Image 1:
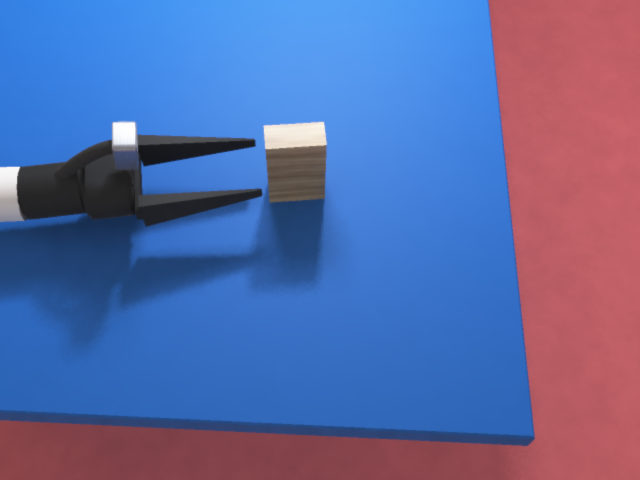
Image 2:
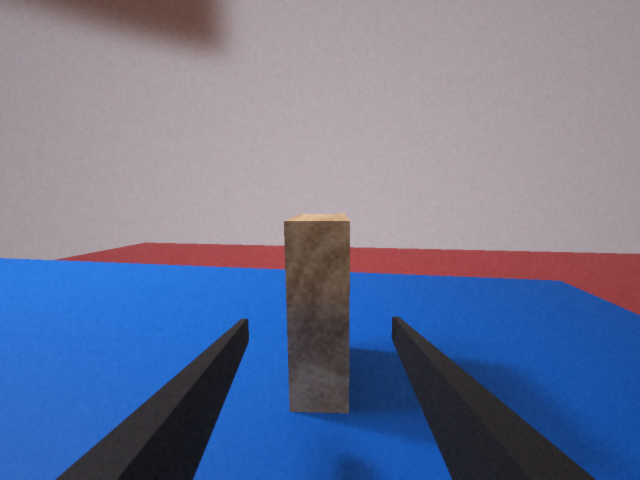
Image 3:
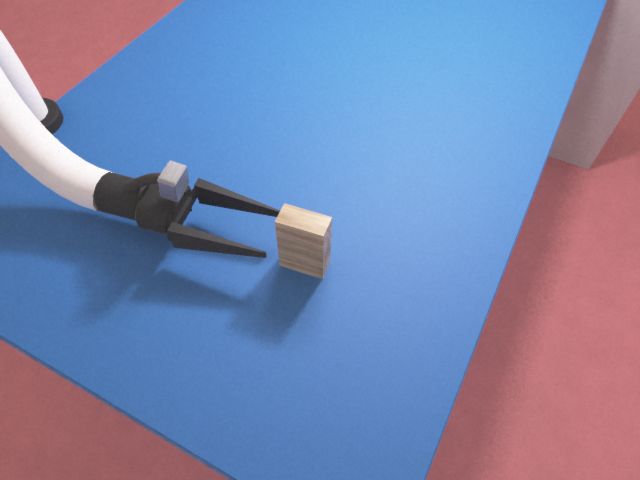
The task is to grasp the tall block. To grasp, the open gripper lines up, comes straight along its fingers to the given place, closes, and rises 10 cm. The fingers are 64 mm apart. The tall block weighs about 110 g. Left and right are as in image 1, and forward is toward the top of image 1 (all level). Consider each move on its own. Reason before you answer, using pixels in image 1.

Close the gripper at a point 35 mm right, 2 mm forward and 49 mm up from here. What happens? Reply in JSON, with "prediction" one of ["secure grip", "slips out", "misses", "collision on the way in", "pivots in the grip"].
Open fingertips: (286, 113) and (295, 162)
Their height above the table: 98 mm
Way in: clear.
The fingers overlap it by 27 mm from their tips.
Width at the pads: 30 mm
Once gripped, the pads press on it head-on.
Weight: about 110 g
Center of mass: (295, 163)
The pads can hold that.
Answer: {"prediction": "secure grip"}

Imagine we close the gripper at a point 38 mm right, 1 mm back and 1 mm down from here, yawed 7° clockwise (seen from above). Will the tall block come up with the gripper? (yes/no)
Open fingertips: (294, 144) and (294, 193)
Their height above the table: 49 mm
Way in: clear.
The fingers overlap it by 31 mm from their tips.
Width at the pads: 32 mm
Once gripped, the pads press on it head-on.
Weight: about 110 g
Center of mass: (295, 163)
The pads can hold that.
Answer: yes

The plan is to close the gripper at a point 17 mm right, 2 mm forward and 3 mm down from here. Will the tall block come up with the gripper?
Open fingertips: (271, 144) and (278, 191)
Their height above the table: 46 mm
Way in: clear.
The fingers overlap it by 9 mm from their tips.
Width at the pads: 30 mm
Once gripped, the pads press on it head-on.
Weight: about 110 g
Center of mass: (295, 163)
The pads can hold that.
Answer: Yes

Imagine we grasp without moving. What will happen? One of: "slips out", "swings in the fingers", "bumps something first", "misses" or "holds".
Open fingertips: (255, 143) and (262, 191)
Their height above the table: 50 mm
Way in: clear.
Between the pads: nothing. They close 8 mm short of it.
Answer: misses

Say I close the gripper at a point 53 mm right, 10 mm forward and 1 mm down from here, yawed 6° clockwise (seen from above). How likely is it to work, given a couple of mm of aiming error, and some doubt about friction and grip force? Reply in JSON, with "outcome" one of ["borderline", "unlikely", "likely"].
Open fingertips: (307, 137) and (309, 184)
Their height above the table: 49 mm
Way in: clear.
The fingers overlap it by 45 mm from their tips.
Width at the pads: 29 mm
Once gripped, the pads press on it head-on.
Weight: about 110 g
Center of mass: (295, 163)
The pads can hold that.
Answer: {"outcome": "likely"}

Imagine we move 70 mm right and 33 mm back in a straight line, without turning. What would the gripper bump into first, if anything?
Path of the gripper's tip: (258, 166) to (324, 193)
Height above the table: 50 mm to 50 mm
After 28 mm, a finger hits the tall block at (266, 158).
Answer: The tall block
